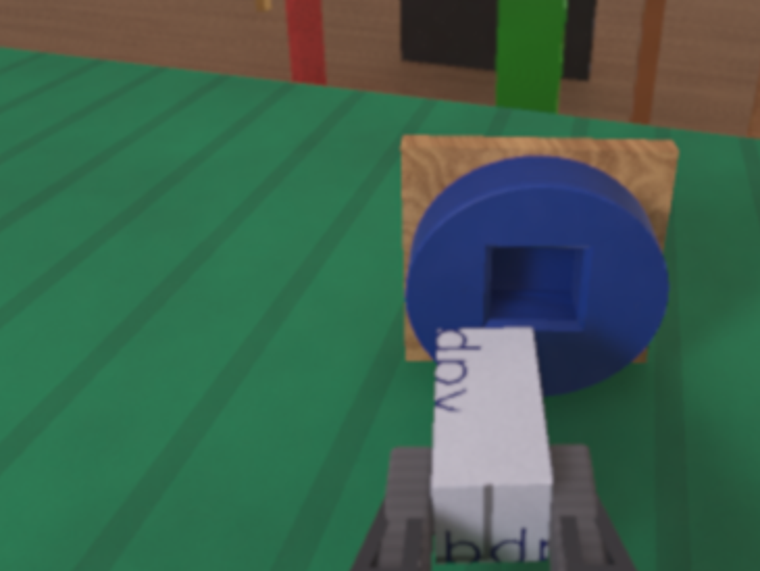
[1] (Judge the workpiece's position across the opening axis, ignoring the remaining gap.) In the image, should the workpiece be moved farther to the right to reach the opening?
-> Yes

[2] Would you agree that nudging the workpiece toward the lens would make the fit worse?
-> No
